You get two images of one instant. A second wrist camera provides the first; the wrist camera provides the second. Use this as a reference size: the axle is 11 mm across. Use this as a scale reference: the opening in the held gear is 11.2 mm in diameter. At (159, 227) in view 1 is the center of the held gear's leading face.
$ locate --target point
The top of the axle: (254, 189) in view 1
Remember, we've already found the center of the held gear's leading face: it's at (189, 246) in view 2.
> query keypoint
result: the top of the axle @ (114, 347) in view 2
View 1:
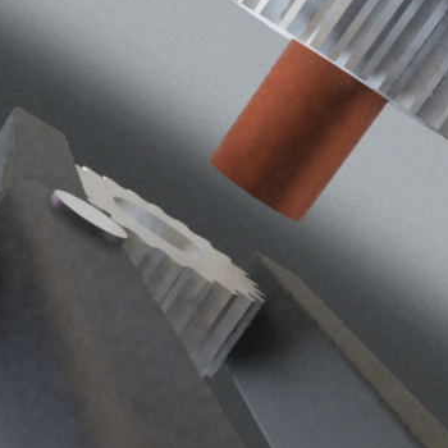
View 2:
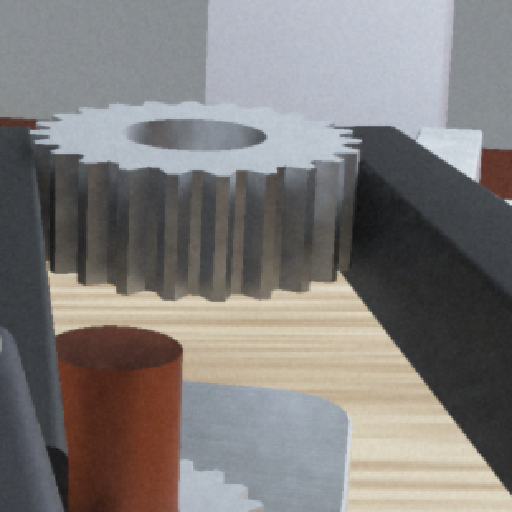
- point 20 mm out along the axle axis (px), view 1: (143, 345)
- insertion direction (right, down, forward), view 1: [0.53, -0.81, -0.25]
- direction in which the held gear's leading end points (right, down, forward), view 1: [0.53, -0.83, -0.20]
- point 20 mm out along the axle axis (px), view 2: (118, 100)
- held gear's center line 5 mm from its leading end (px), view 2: (192, 186)
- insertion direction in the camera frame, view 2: [-0.01, 0.98, 0.20]
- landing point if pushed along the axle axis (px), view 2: (186, 346)
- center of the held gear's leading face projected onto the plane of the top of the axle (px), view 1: (206, 159)
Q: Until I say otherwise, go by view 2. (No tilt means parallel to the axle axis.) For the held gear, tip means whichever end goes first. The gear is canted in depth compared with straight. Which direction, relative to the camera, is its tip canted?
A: Away from the camera
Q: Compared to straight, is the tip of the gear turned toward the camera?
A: No
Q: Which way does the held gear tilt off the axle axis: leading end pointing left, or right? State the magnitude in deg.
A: 0 deg
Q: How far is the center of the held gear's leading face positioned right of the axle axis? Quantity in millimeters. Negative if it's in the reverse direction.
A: +5.8
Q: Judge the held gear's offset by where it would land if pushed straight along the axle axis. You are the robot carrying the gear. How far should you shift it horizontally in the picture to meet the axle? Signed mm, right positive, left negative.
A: -5.8 mm
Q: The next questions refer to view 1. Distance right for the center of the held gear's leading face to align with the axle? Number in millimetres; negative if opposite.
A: +5.6
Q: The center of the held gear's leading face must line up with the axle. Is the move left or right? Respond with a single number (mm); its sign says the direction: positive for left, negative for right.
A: -5.6
